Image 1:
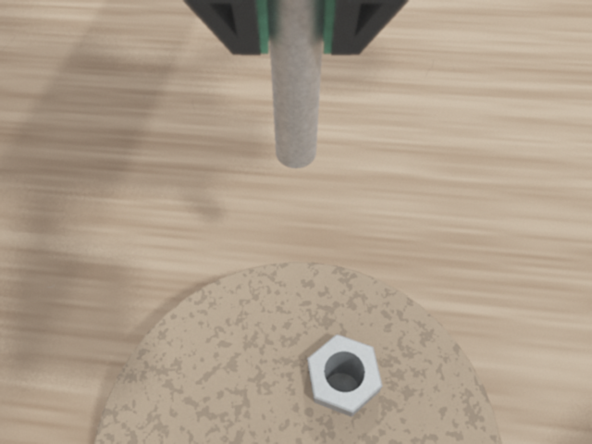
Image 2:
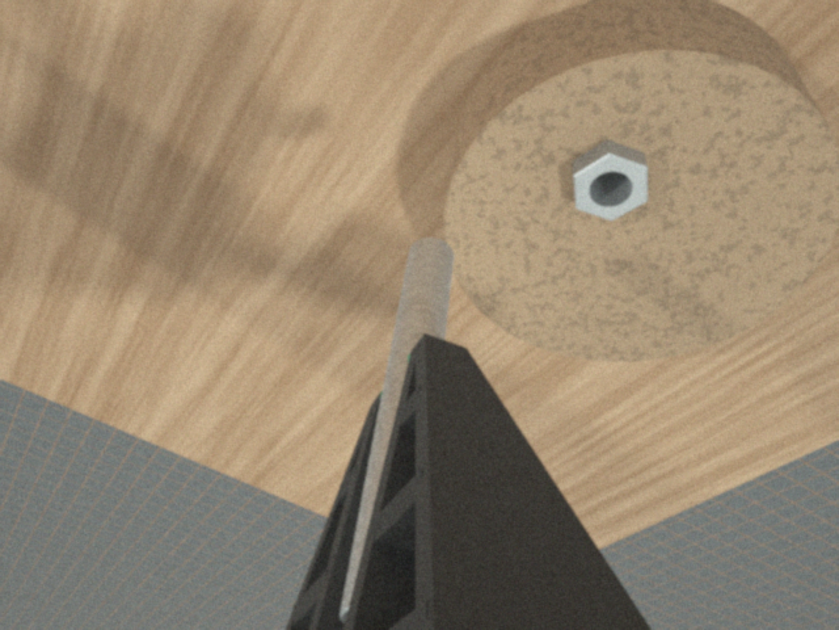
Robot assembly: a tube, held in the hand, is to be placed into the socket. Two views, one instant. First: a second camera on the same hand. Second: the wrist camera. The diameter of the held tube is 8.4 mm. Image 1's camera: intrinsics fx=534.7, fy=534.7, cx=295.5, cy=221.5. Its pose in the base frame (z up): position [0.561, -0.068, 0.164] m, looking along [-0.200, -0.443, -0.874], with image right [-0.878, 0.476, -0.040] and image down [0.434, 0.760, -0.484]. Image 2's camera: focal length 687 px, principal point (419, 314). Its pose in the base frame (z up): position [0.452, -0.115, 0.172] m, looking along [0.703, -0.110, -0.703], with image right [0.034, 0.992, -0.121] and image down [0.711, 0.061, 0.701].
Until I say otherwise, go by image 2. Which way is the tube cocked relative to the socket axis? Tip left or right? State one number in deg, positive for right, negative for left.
-1
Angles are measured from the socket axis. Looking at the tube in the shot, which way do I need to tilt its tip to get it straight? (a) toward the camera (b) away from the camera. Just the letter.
a
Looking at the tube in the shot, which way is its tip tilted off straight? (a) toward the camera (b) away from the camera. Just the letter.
b
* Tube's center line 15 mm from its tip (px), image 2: (423, 310)
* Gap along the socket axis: 36.6 mm
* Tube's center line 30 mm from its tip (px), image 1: (295, 36)
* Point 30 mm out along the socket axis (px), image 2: (622, 277)
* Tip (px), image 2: (431, 255)
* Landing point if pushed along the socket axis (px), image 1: (301, 234)
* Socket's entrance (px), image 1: (344, 371)
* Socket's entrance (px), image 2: (610, 189)
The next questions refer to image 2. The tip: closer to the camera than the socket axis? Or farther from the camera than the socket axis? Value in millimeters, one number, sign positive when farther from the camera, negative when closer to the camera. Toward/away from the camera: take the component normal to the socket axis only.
-11.0
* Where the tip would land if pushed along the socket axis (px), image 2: (449, 150)
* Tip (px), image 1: (295, 151)
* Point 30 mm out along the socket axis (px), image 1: (350, 332)
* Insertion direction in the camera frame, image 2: [0.12, -0.70, 0.70]
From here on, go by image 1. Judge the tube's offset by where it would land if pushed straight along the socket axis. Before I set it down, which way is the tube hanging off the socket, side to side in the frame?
Left
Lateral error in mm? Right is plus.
-10.8 mm
